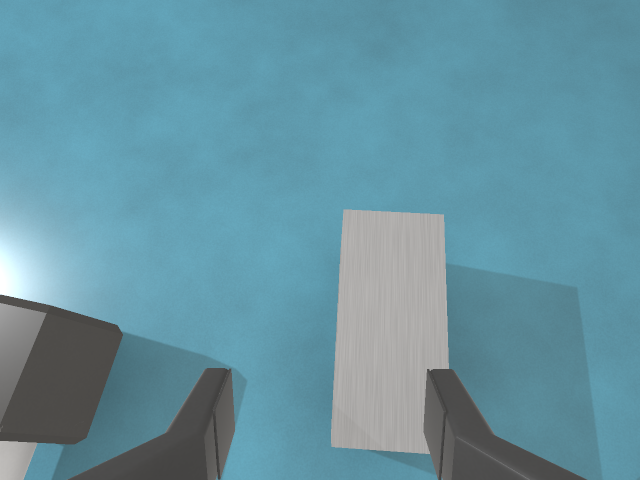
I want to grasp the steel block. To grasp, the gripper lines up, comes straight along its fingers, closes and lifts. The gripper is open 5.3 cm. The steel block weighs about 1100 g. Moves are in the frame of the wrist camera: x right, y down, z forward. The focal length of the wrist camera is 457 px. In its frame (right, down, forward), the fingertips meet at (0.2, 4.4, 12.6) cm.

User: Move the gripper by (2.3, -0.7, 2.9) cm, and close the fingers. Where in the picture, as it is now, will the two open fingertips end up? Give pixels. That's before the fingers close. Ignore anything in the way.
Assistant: (316, 349) and (473, 350)

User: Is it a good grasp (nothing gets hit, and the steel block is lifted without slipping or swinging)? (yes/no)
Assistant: yes

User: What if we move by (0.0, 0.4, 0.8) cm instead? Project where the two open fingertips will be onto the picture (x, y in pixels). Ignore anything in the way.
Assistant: (238, 402) and (418, 403)

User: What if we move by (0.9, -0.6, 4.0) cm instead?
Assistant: (279, 345) and (425, 346)
